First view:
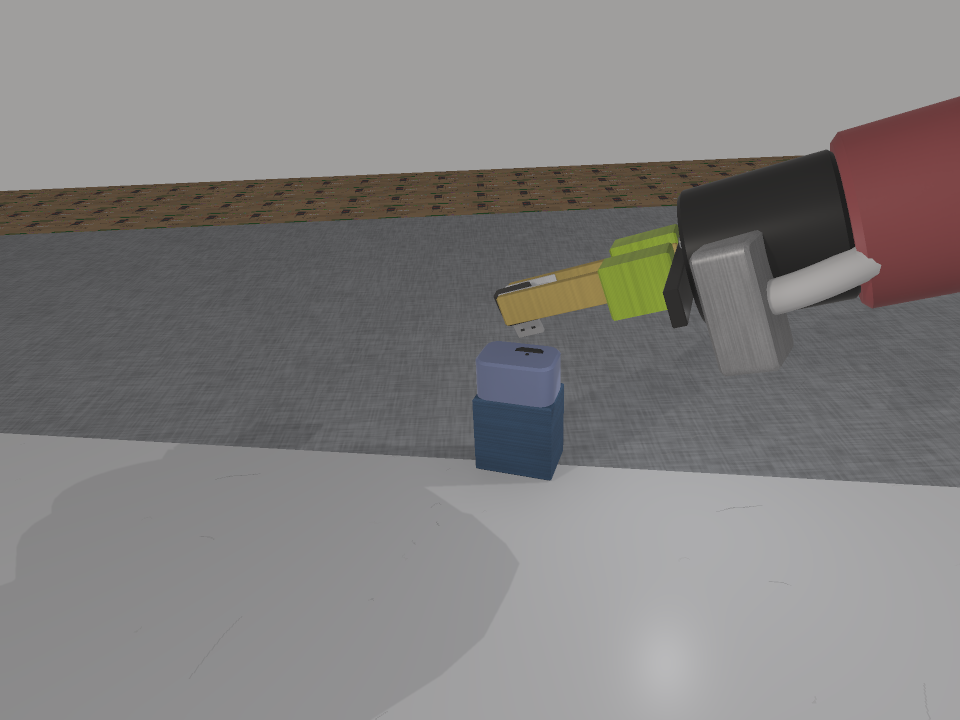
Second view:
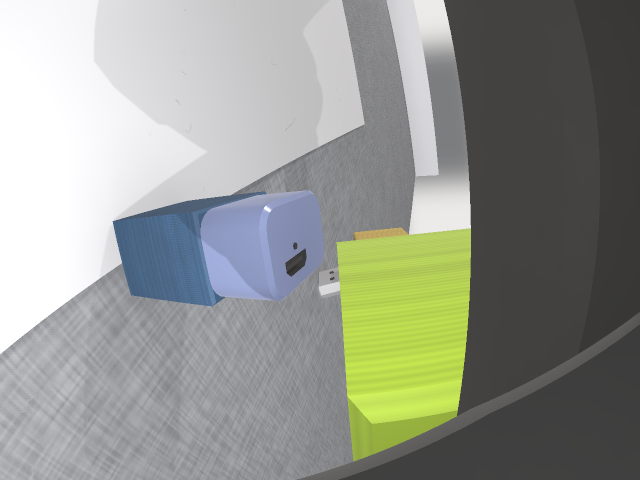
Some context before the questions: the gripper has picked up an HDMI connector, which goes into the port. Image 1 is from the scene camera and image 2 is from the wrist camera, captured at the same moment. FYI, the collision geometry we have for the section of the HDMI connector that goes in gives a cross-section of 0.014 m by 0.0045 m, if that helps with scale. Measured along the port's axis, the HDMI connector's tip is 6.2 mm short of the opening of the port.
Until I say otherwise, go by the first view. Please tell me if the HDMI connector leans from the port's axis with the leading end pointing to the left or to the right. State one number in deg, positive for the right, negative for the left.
23
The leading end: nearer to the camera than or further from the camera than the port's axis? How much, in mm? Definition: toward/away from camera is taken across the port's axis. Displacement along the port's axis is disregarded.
Further, 7.4 mm
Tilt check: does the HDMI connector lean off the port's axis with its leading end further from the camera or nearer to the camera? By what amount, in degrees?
Further, 3°
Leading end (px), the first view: [532, 333]
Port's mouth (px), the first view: [529, 350]
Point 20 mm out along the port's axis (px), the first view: [529, 314]
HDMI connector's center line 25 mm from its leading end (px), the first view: [512, 292]
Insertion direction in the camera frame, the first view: [0.04, 0.89, 0.45]
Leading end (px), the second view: [320, 286]
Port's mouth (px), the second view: [297, 263]
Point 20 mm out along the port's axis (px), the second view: [362, 263]
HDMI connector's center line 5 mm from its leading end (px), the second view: [336, 281]
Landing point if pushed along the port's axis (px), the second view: [301, 285]
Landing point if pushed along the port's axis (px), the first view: [532, 343]
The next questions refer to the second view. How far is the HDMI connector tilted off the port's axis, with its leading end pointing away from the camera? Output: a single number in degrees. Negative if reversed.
-17
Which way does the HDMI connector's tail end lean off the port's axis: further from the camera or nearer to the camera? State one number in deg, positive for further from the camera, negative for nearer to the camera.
17
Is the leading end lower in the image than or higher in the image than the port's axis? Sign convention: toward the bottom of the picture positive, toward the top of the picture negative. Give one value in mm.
6.7
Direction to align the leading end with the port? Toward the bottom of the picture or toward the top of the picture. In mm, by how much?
Up, 6.7 mm
